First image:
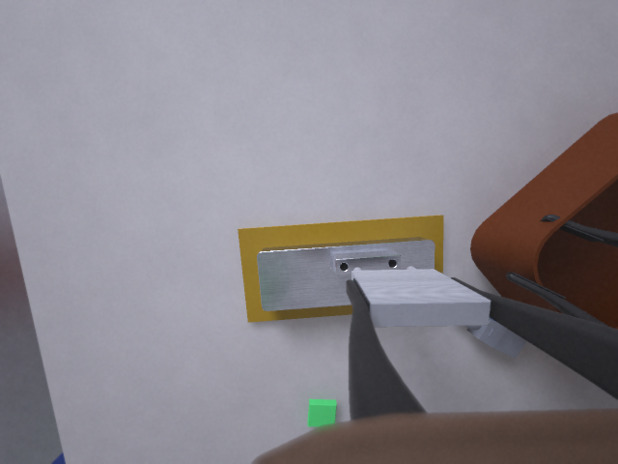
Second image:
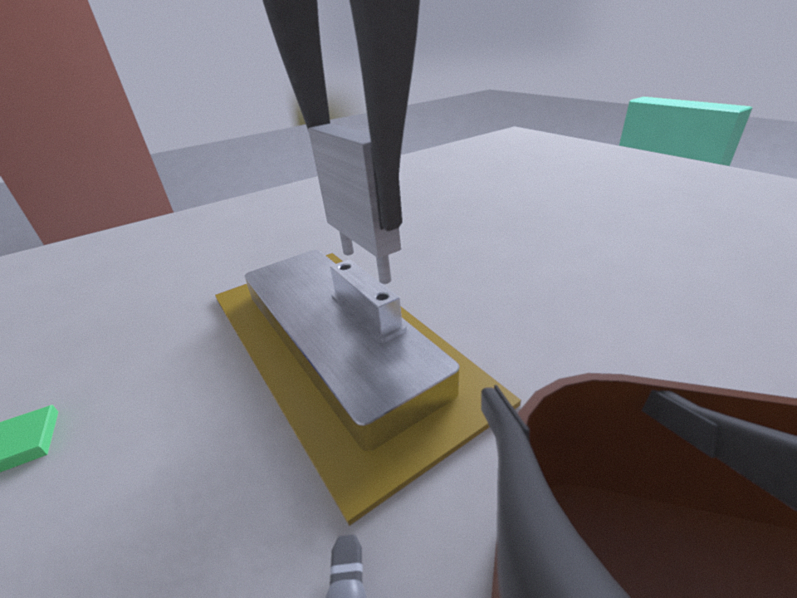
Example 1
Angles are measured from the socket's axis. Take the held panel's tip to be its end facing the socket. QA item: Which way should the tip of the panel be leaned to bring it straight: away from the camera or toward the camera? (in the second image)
The tip should be leaned 1.6° away from the camera.
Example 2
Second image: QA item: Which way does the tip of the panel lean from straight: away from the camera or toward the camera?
The tip leans 1.6° toward the camera.
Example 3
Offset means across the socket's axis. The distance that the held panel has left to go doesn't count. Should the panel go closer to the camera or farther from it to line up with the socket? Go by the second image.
Farther
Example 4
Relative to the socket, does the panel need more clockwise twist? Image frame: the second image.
No.
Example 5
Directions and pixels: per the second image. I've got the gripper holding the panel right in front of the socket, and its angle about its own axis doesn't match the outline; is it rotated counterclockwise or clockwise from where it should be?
It's rotated 2.4° clockwise from where it should be.
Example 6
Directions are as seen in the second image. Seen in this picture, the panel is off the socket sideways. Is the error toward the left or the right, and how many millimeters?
Toward the right, 2 mm
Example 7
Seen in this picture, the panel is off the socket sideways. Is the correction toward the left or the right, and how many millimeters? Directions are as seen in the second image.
Toward the left, 2 mm
